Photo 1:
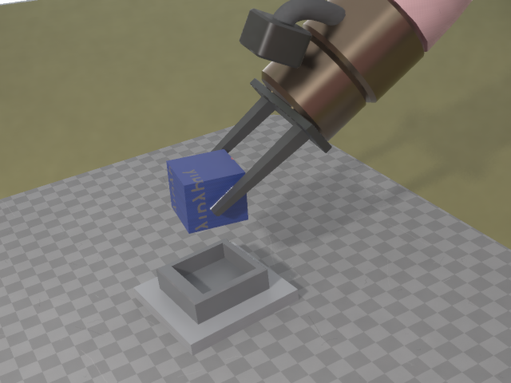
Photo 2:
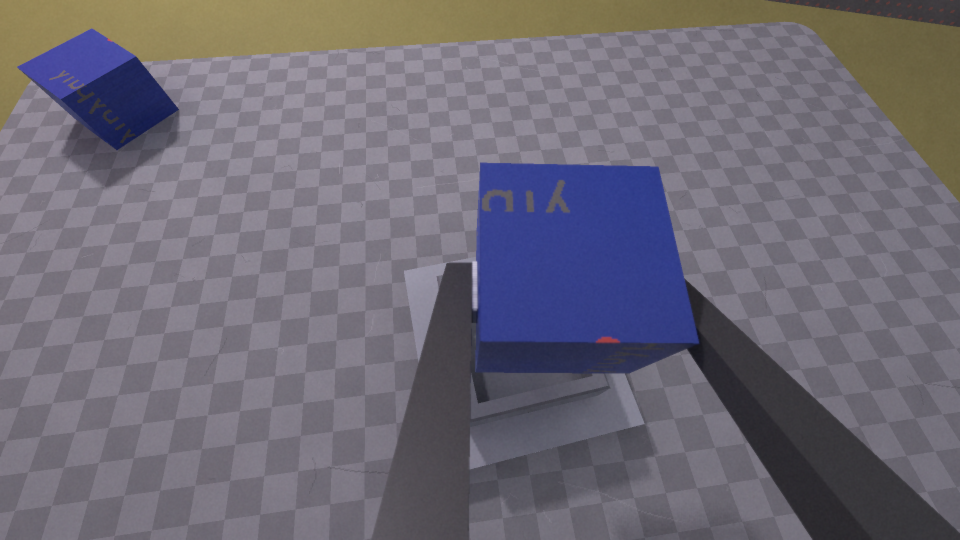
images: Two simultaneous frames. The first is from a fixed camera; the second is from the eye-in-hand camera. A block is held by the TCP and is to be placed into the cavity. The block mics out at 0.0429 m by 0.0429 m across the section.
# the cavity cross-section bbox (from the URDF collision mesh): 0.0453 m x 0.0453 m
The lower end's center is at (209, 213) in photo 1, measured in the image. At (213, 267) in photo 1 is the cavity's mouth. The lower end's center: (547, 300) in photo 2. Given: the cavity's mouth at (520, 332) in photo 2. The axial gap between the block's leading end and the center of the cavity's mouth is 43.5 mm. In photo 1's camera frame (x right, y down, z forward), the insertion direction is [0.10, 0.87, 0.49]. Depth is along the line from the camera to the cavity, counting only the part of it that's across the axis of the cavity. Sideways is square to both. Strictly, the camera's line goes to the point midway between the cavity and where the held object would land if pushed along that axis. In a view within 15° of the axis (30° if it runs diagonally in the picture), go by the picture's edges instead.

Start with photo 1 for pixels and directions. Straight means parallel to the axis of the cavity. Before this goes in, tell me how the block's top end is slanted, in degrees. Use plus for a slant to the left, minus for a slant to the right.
-3°
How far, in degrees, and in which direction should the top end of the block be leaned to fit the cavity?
3° to the left
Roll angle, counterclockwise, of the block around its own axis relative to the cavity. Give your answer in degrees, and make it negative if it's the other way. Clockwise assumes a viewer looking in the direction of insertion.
-13
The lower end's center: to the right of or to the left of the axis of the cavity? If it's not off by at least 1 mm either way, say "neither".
right
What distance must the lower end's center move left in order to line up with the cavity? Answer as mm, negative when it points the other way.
2.9
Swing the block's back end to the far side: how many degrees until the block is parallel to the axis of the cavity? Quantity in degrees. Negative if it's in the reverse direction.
-1
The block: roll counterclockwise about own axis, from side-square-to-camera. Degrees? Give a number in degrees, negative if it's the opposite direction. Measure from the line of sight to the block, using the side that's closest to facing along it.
16
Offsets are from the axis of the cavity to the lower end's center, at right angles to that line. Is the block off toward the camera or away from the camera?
away from the camera
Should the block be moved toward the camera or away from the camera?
toward the camera
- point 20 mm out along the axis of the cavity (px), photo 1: (209, 244)
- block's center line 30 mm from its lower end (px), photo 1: (205, 174)
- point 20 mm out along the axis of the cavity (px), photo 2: (526, 315)
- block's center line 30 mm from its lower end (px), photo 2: (571, 257)
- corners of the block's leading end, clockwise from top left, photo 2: (476, 236), (608, 238), (628, 373), (475, 372)
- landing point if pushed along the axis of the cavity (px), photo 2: (528, 342)
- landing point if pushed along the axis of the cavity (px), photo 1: (216, 263)
